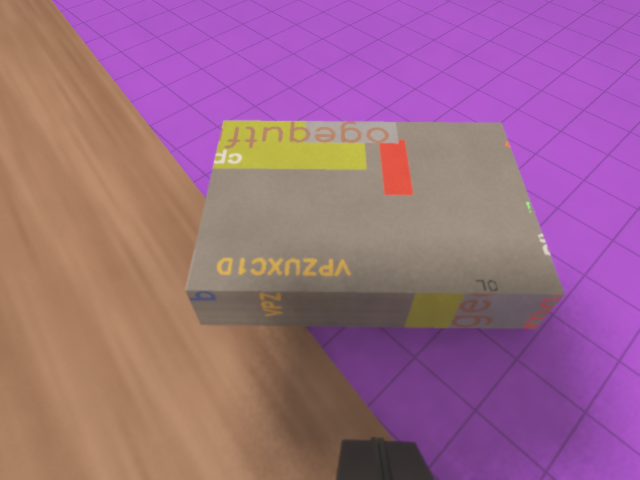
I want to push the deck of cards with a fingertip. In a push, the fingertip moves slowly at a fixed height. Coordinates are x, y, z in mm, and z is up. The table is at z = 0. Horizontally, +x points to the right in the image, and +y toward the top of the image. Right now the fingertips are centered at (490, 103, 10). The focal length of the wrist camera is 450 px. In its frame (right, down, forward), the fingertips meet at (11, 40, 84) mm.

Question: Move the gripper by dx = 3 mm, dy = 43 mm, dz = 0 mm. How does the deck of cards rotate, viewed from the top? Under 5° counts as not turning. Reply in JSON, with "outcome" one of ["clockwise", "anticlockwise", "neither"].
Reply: {"outcome": "neither"}
